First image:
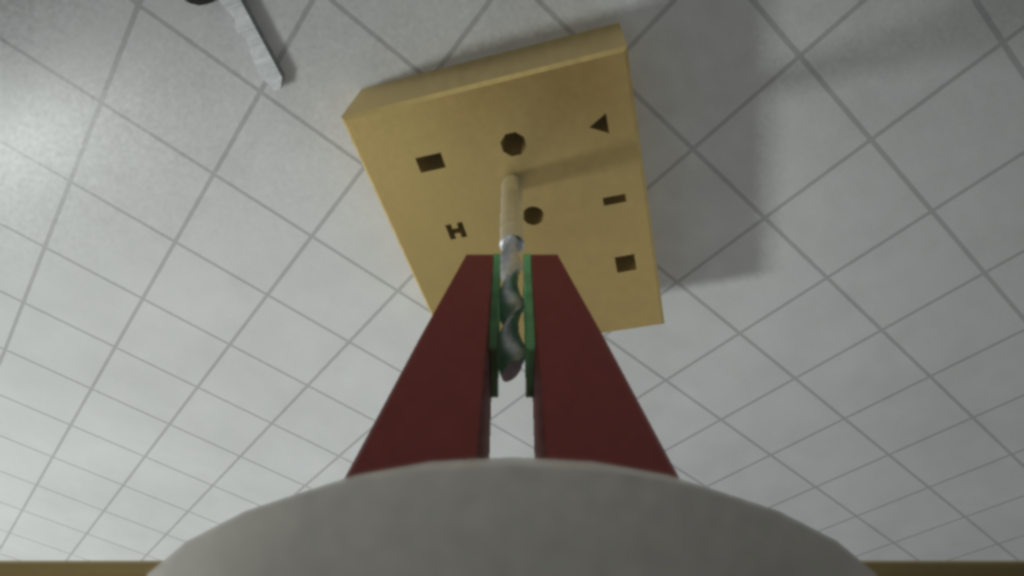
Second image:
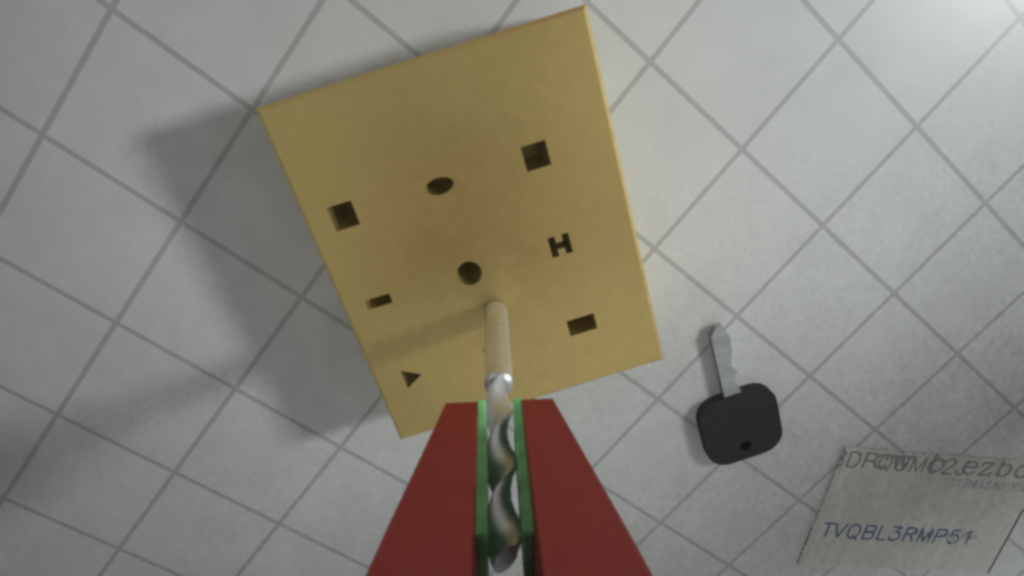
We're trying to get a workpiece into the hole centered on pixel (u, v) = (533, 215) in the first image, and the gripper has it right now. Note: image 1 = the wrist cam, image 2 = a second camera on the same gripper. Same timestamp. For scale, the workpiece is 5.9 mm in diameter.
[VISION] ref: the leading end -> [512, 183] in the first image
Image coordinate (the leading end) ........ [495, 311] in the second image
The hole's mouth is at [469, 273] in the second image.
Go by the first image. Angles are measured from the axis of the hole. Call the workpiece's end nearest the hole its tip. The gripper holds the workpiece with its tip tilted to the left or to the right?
The tip is tilted to the left.
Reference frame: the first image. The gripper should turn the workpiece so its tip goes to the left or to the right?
So the tip goes to the right.
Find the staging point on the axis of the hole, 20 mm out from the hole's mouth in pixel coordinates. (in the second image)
[472, 302]
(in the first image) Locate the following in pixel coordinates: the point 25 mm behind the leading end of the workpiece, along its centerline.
[512, 226]
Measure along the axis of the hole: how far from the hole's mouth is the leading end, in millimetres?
0 mm
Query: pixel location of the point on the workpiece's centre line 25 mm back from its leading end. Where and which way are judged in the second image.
[497, 361]
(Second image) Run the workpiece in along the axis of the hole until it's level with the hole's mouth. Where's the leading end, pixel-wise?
[495, 310]
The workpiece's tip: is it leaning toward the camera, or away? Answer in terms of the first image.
away
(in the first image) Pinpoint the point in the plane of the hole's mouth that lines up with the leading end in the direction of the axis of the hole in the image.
[512, 183]
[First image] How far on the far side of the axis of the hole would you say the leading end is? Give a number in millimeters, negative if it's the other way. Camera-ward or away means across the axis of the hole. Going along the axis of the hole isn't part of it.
-10
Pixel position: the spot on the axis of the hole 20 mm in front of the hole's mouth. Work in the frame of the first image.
[531, 254]
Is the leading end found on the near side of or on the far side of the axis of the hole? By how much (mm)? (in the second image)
far side, 11 mm
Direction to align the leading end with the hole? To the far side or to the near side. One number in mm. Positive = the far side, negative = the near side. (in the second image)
-11
